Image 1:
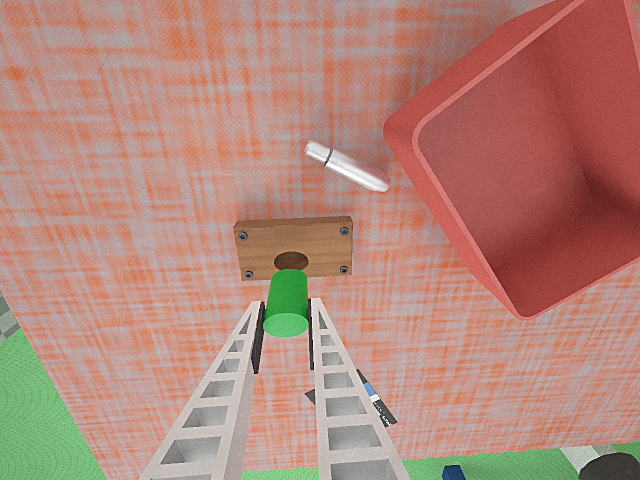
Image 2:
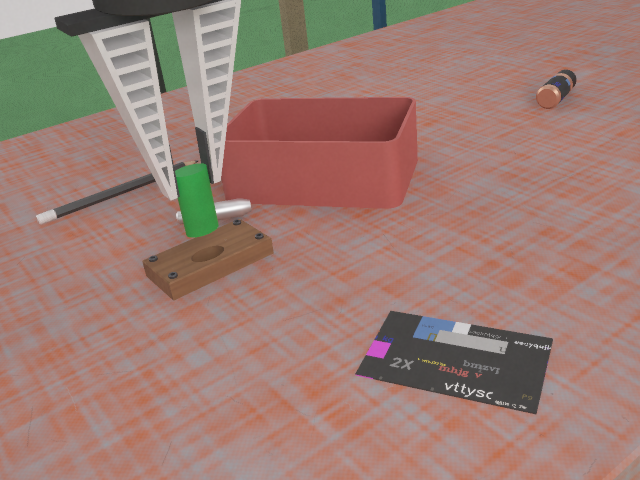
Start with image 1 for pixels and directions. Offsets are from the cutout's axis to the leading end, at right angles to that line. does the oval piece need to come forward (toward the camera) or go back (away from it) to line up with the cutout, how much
forward, 1.8 mm
